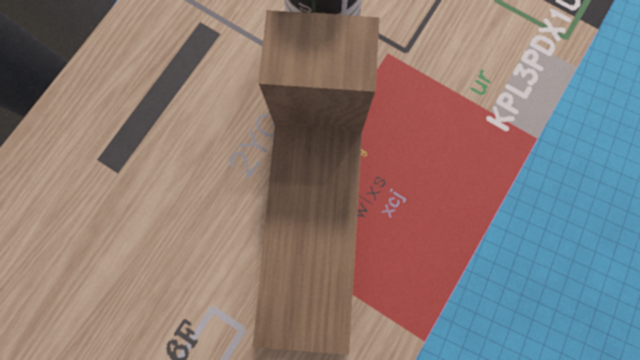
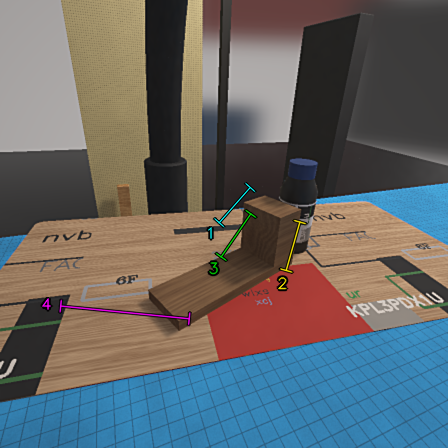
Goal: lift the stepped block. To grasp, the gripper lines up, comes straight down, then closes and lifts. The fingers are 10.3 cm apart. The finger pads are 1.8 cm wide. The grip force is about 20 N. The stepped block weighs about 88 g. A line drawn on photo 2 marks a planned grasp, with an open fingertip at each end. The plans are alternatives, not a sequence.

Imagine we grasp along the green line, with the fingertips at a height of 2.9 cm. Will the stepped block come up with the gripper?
No

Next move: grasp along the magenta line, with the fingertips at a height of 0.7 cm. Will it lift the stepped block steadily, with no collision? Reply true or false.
false
